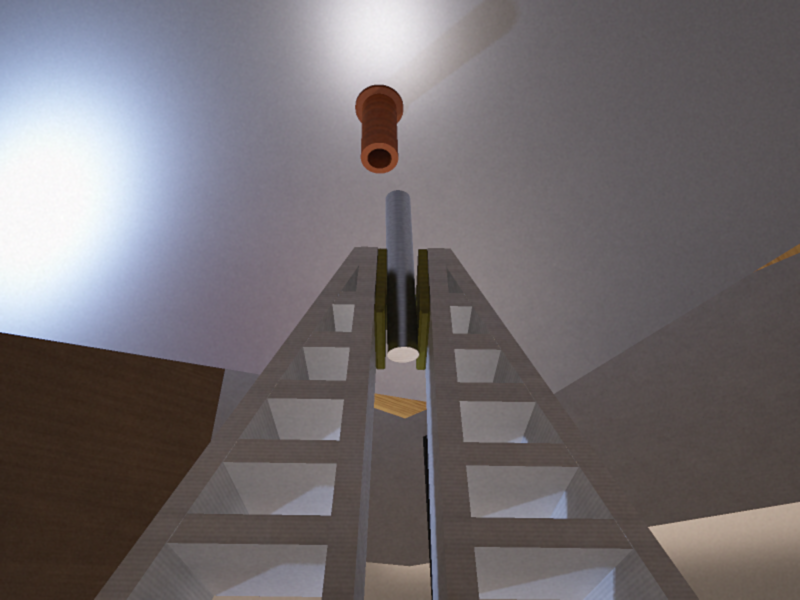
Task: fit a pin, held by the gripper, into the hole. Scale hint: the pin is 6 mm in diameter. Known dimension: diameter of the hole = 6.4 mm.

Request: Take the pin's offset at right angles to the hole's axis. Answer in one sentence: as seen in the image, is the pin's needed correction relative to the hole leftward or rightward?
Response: Its needed correction is leftward.

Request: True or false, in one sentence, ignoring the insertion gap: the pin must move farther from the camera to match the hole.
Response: True, it must move farther from the camera.
